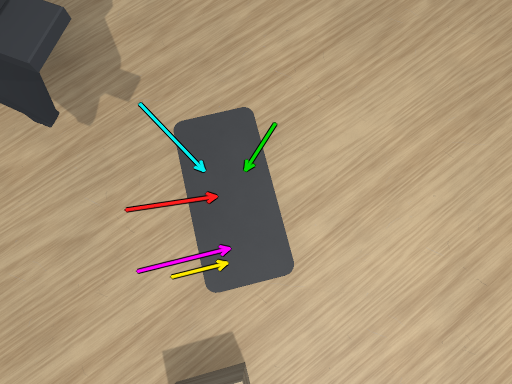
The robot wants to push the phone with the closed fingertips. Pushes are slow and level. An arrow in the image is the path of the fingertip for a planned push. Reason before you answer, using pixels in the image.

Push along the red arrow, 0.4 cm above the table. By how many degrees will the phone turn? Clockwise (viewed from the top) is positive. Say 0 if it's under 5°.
Center of mass: [231, 195]
Path: [126, 209] to [215, 196]
Looking along the push, its line passes 0.1 cm left of the center of mass.
That leaves almost no lever to turn it.
Answer: 0
